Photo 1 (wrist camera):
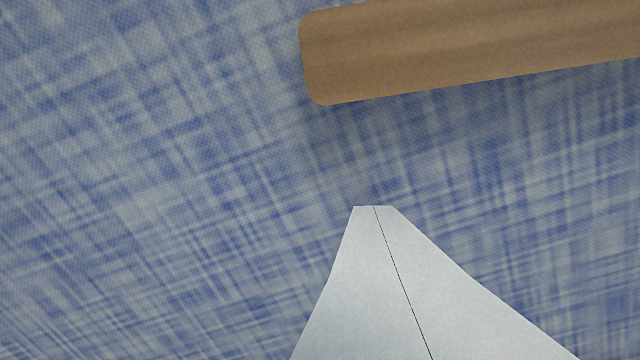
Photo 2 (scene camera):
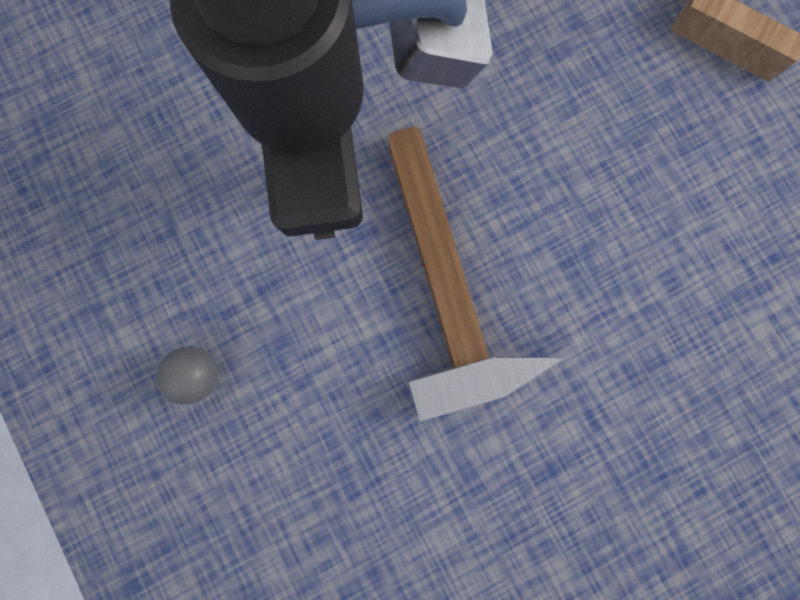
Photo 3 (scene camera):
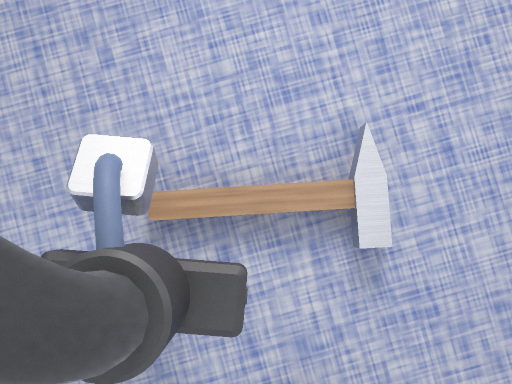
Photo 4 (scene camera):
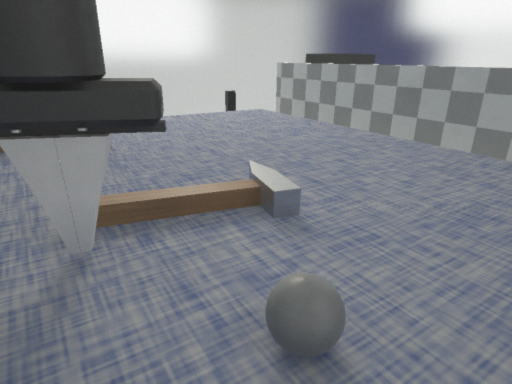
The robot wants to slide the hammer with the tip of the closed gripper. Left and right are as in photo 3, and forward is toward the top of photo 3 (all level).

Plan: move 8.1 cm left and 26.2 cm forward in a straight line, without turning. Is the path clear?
No.
